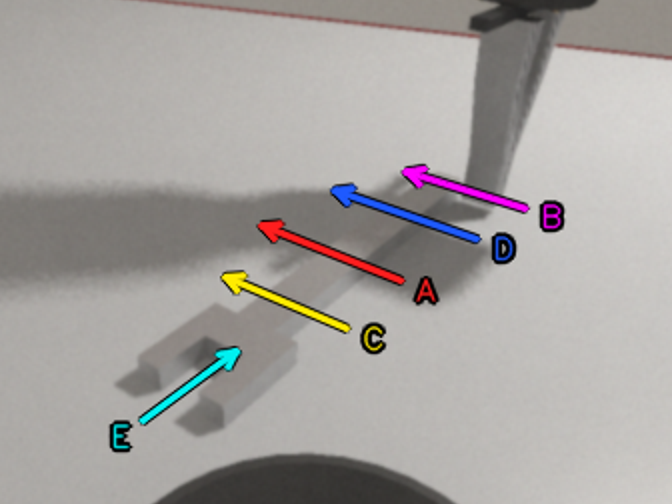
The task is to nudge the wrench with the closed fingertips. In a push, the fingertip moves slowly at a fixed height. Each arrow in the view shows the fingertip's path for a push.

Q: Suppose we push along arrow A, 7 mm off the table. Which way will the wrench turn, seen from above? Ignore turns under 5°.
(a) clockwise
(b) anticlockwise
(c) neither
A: b
